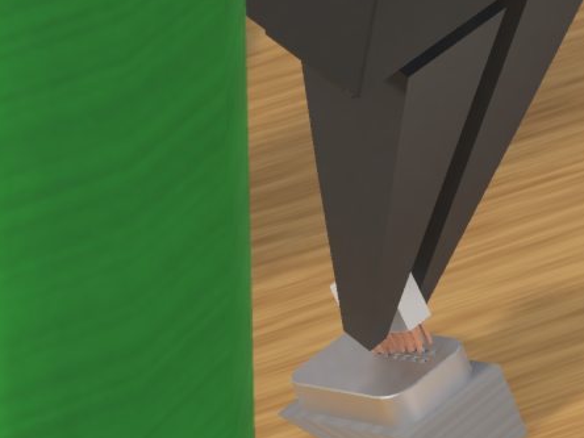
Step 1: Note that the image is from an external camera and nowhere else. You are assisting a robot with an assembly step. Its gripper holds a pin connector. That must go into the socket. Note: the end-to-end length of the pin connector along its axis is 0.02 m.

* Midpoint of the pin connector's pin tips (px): [403, 348]
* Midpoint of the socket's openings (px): [405, 353]
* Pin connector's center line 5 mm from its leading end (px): [394, 330]
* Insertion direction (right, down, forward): [0.36, 0.87, 0.33]
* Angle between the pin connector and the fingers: 46°
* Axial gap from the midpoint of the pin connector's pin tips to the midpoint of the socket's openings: 1 mm
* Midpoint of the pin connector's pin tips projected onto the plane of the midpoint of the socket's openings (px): [405, 353]
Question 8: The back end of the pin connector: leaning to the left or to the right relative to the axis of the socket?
Left
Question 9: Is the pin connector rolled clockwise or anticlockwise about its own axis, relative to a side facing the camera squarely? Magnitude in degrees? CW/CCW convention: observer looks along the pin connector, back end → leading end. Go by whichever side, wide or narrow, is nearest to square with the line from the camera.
Anticlockwise, 35°
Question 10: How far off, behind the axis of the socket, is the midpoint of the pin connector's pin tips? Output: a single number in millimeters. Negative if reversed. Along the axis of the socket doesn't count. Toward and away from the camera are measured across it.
0
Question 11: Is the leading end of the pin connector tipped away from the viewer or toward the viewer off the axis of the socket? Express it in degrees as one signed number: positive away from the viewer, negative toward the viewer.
-7
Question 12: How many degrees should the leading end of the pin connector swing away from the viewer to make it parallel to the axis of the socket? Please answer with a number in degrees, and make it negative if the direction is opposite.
7
